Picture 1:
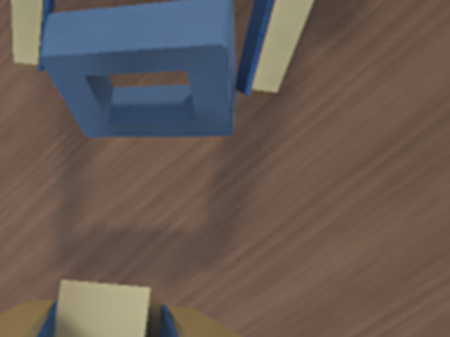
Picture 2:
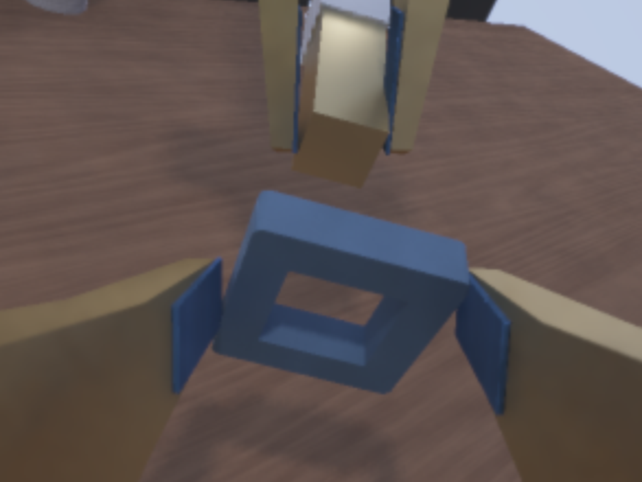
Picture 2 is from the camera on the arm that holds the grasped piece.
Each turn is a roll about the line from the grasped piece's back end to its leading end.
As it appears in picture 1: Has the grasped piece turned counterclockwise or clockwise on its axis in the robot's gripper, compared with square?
counterclockwise
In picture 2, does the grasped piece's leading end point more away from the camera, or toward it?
away
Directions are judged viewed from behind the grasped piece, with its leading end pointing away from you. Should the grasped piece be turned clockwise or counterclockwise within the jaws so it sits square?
counterclockwise
